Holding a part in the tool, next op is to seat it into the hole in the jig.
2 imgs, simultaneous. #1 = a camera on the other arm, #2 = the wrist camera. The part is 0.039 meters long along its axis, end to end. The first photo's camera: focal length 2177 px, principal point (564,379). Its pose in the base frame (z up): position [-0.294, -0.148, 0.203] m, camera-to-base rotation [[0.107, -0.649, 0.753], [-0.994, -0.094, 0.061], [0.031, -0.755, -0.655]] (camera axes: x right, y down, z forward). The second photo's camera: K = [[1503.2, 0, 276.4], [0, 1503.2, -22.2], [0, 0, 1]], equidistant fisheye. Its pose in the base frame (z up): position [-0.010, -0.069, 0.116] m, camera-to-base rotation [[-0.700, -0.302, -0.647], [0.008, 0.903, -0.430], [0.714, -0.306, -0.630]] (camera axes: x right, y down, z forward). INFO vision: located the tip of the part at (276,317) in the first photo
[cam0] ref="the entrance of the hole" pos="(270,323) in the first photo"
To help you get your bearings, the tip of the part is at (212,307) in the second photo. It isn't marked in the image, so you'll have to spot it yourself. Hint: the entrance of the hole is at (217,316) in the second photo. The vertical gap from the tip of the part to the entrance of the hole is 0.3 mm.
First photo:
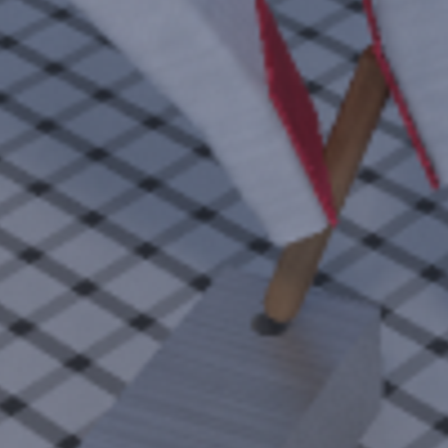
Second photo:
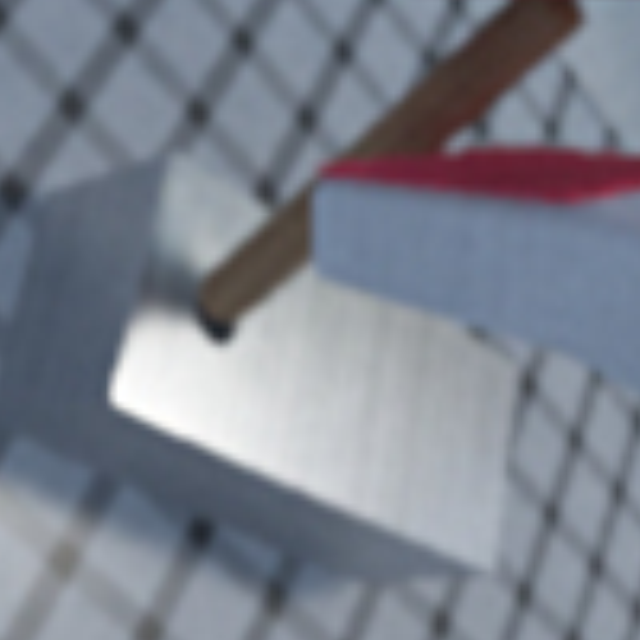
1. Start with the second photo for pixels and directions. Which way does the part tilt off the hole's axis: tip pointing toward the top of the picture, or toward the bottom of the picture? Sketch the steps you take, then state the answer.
Tip at (212,307)
30 mm back along its center line: (466,83)
If it were straight, that would be at (523,231)
The difference has a component of 158.6 px toward the top of the picture
At about 14.85 px/mm, that's 158.6 / 14.85 = 10.7 mm
Its rear end leans asin(10.7 / 30) = 21° that way, so its tip points toward the bottom of the picture
So: down
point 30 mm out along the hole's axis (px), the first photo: (255,121)
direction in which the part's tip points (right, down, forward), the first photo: [-0.38, 0.73, 0.56]
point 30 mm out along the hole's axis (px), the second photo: (528,242)
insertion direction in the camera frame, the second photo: [-0.71, 0.31, 0.63]
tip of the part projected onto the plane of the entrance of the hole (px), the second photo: (209,307)
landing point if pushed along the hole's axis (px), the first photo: (276,319)
